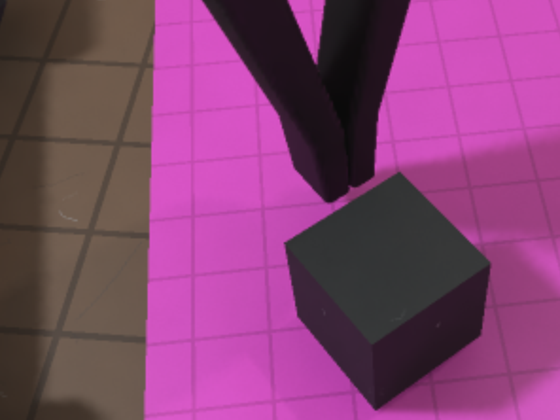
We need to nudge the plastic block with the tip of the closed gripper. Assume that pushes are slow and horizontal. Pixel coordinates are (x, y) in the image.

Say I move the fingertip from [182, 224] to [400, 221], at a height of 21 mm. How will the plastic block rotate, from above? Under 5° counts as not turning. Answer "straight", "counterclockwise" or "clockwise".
clockwise
